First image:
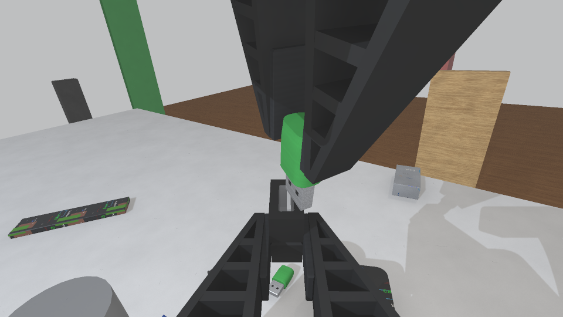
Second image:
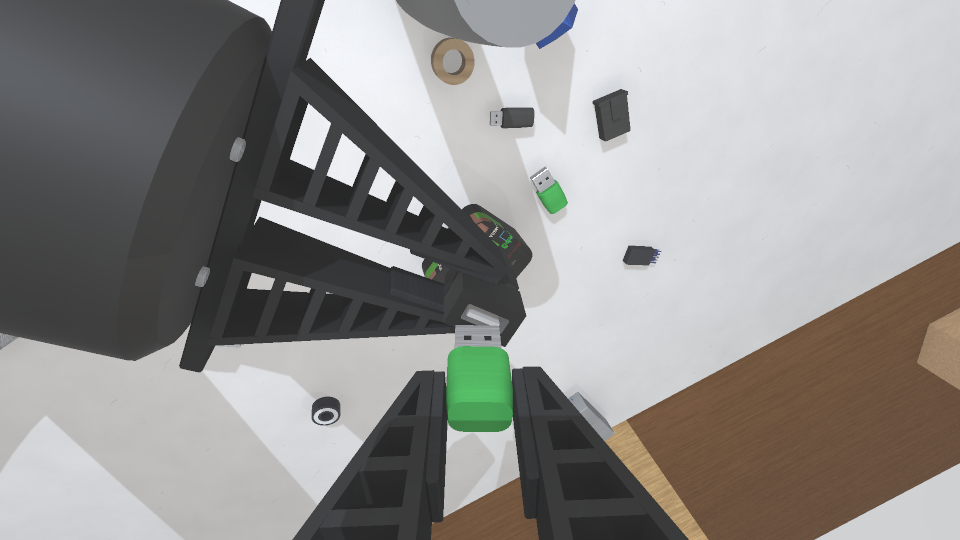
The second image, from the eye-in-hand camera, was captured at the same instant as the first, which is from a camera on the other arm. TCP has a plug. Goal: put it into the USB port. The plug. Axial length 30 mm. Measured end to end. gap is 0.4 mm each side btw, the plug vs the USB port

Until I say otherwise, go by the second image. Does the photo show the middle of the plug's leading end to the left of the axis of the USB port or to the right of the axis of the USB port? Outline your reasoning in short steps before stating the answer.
Leading end at (477, 331), USB port at (485, 319)
Gap along the axis ≈ 0.4 mm
Pushed straight in, it lands at (476, 330)
Its miss has a component of 9.2 px to the left
Scale that way ≈ 3.64 px/mm
Offset = 9.2 / 3.64 = 2.5 mm
=> Left
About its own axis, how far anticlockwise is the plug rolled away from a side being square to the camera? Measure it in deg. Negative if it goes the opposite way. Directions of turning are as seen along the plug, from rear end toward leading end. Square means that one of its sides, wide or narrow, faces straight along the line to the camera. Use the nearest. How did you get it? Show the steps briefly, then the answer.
Across its leading end, its midline runs from (455, 330) to (498, 331)
Square to the camera, that would run from (455, 332) to (498, 330)
So it's rolled about 4° clockwise
=> -4
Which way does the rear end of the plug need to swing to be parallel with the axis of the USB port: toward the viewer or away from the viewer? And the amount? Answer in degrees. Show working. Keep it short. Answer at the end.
If it were straight, the plug would be seen about 36° from end-on
It's seen about 38° from end-on
Its rear end leans 38 - 36 = 2° away from the viewer, so its leading end points toward the viewer
=> Toward, 2°
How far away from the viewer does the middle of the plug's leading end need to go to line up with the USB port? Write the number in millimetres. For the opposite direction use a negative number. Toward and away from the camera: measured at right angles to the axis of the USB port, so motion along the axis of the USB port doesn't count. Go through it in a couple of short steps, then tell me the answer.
The second image: leading end at (477, 331), USB port at (485, 319)
The first image: leading end at (298, 197), USB port at (286, 197)
Let g be the gap along the axis, d the offset away from the second image's camera, and s the offset to the right in the second image
s ≈ -2.5 mm
In the second image it looks 3.0 mm out along the axis: 0.57 g + 0.82 d + 0.02 s = 3.0
In the first image it looks 4.2 mm across the axis (right is positive): 0.84 d - 0.54 s = 4.2
Solving: g = 0.5 mm, d = 3.4 mm
=> -3.4
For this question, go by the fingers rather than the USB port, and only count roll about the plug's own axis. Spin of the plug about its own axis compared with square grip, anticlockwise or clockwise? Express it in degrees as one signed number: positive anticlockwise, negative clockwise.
-4
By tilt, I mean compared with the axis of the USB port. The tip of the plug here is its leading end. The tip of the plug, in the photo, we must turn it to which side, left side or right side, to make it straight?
left
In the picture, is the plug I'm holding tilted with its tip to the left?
No
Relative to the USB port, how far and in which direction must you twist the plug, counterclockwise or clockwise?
Twist it 25° clockwise.
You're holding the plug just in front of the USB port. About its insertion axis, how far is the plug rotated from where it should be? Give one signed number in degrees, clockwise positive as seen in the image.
-25°
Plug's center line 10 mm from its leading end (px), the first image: (299, 176)
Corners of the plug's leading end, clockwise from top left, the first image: (285, 188), (295, 184), (312, 207), (300, 211)
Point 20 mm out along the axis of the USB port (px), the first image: (285, 152)
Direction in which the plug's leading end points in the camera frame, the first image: [-0.02, 0.78, 0.62]
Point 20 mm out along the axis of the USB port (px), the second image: (490, 368)
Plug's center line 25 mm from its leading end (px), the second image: (479, 400)
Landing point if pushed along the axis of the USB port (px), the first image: (298, 198)
